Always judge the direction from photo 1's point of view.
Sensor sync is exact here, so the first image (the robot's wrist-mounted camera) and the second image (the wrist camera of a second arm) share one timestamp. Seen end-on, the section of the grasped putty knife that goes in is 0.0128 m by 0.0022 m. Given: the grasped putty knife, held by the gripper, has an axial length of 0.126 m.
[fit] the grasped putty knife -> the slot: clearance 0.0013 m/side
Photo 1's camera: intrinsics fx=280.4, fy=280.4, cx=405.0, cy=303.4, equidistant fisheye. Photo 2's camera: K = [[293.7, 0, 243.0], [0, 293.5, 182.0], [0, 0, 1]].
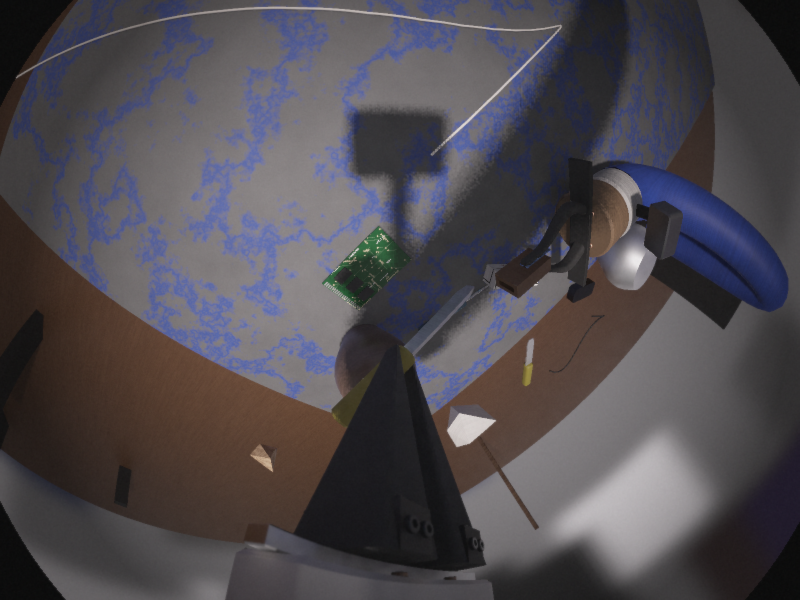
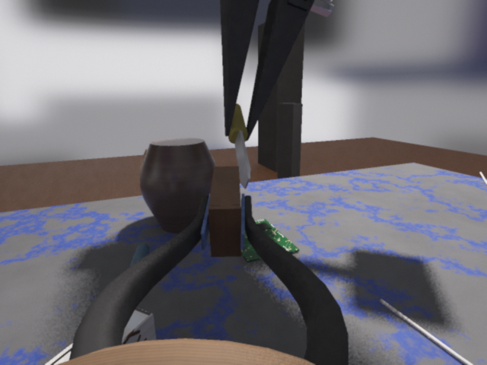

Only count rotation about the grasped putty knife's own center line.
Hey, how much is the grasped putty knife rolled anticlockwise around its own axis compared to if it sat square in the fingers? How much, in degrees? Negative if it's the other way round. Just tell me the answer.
0.0
